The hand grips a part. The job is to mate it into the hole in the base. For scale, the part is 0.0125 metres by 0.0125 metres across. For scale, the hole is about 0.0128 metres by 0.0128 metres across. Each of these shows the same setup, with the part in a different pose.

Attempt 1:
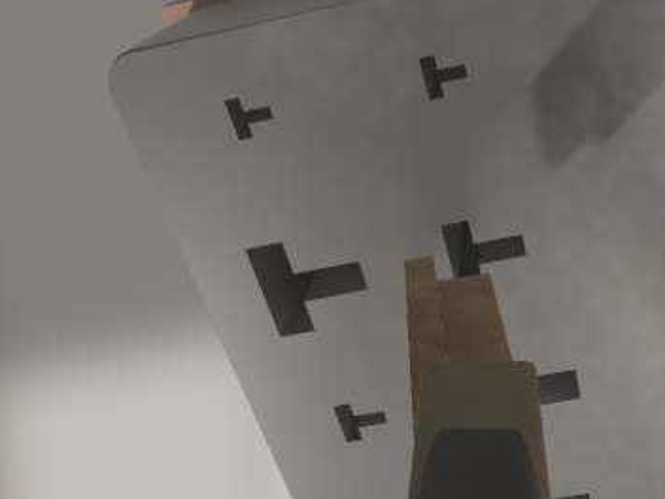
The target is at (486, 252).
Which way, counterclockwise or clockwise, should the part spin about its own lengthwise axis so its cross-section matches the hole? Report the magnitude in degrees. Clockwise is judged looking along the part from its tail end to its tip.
Counterclockwise, 5°
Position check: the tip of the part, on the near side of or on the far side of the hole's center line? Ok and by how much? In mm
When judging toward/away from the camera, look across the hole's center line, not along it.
Far side, 1.3 mm
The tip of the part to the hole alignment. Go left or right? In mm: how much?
Right, 5.6 mm
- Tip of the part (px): (451, 289)
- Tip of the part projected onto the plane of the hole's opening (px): (452, 258)

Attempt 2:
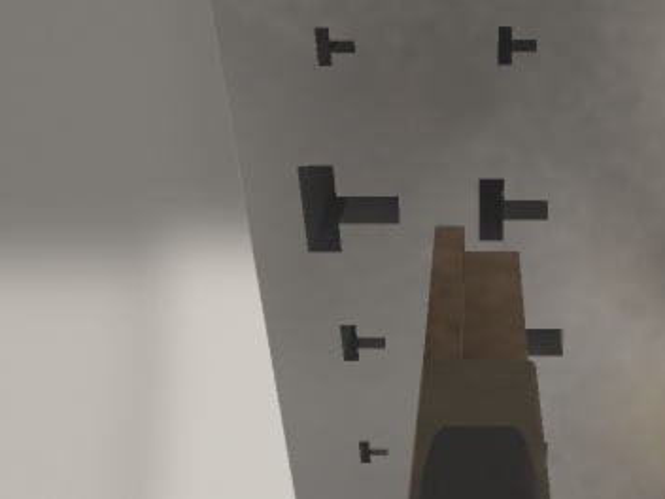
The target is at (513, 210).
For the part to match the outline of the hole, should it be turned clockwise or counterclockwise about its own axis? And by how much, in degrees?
0°
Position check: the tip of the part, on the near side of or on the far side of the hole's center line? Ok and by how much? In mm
Near side, 4.8 mm
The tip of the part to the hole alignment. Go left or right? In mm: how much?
Right, 6.5 mm
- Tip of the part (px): (477, 262)
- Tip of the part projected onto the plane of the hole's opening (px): (477, 188)

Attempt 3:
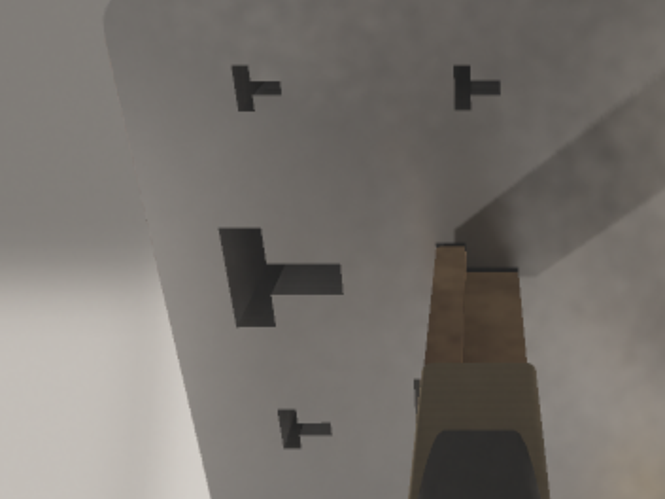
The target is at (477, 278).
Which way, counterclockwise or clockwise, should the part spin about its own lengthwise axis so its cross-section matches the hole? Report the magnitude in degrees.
0°
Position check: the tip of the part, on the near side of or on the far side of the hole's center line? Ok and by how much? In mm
0.0 mm
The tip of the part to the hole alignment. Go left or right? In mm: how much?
0.0 mm
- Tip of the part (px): (477, 283)
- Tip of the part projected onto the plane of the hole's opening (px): (477, 278)

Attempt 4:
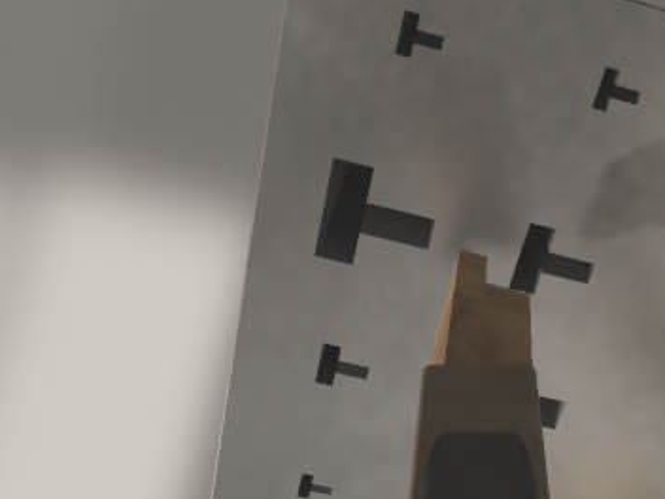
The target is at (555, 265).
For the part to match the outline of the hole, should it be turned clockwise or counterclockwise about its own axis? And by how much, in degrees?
Counterclockwise, 1°
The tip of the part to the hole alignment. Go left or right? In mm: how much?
Right, 11.4 mm
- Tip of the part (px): (487, 294)
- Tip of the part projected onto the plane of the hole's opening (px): (487, 265)

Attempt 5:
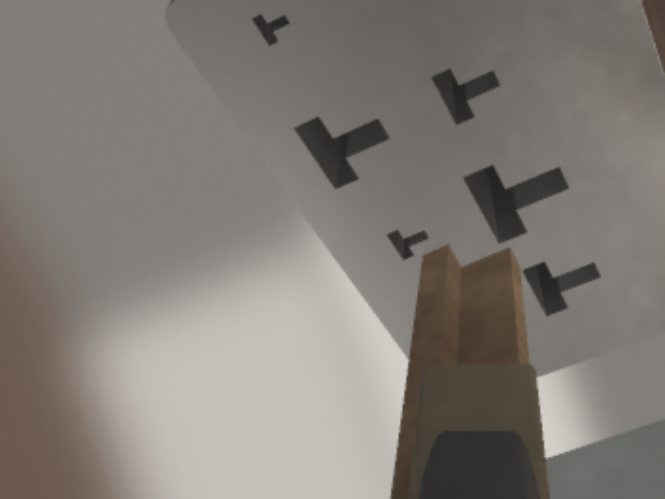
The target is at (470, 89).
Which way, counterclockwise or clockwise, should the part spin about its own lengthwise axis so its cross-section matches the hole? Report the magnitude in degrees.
Clockwise, 1°
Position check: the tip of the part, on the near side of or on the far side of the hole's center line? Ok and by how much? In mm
Far side, 0.4 mm
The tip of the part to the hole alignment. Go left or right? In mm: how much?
Right, 2.3 mm
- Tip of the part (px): (477, 272)
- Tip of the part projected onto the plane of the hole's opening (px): (459, 92)

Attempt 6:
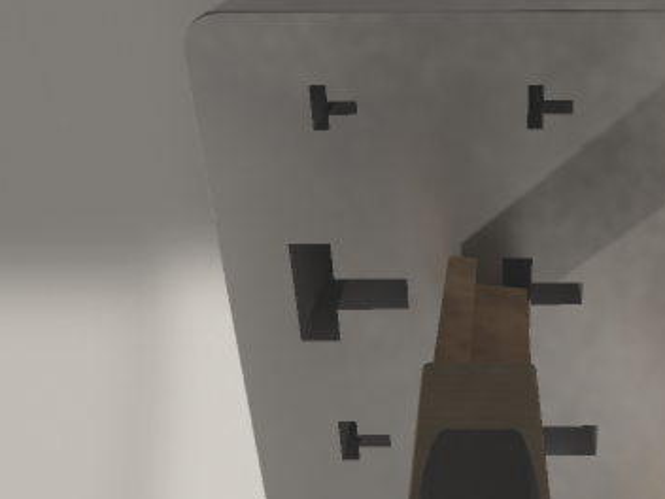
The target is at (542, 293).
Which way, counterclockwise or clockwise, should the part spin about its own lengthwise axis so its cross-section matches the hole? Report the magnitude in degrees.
Counterclockwise, 6°
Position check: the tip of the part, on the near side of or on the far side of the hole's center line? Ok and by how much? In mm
Near side, 1.3 mm
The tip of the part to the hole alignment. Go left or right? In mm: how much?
Right, 8.9 mm
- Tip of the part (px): (485, 295)
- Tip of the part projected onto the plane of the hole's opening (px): (485, 291)

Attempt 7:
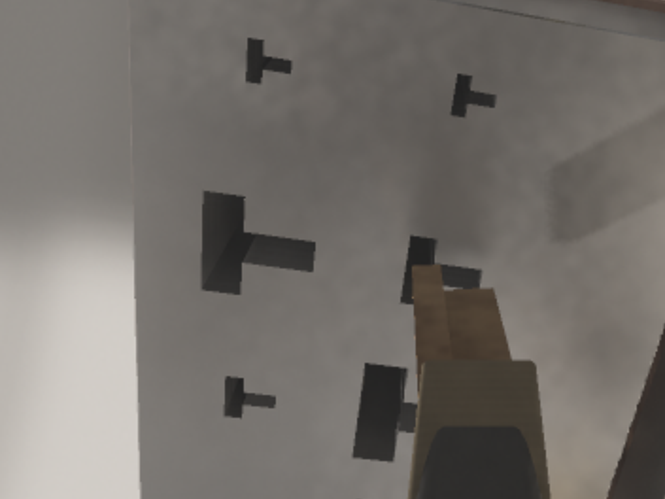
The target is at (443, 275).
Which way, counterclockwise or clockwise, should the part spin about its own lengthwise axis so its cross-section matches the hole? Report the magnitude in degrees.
Clockwise, 10°
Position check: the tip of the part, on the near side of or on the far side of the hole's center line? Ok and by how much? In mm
Near side, 0.1 mm
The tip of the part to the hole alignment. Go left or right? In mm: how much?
Left, 1.6 mm
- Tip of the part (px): (453, 300)
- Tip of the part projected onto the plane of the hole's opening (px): (452, 274)

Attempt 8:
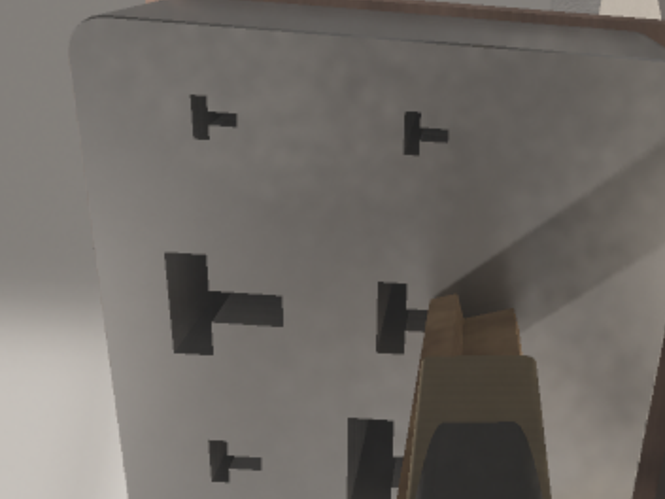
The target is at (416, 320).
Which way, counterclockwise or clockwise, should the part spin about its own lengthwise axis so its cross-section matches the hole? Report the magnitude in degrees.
Clockwise, 18°
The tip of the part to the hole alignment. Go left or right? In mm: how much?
Left, 9.7 mm
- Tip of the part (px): (477, 326)
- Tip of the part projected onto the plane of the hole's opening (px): (477, 324)
